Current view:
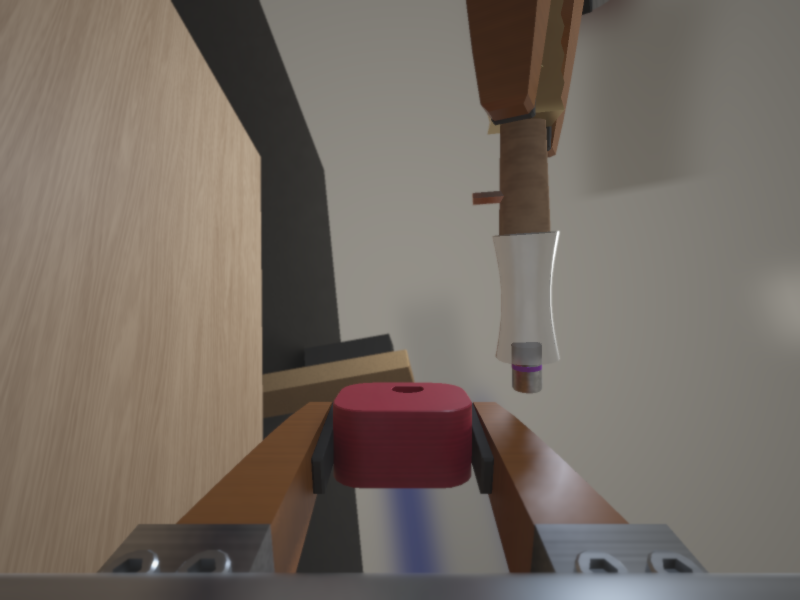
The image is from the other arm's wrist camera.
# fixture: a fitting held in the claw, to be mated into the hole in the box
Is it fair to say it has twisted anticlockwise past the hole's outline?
No

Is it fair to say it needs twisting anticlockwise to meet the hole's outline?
Yes

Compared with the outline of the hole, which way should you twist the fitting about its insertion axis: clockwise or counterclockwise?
Twist it counterclockwise.

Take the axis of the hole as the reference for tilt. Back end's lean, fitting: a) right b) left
b

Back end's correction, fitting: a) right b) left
a

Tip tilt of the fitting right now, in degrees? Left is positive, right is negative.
-2°

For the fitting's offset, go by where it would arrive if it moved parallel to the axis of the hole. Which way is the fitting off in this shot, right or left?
It's off to the right.

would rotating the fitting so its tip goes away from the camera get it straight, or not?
no
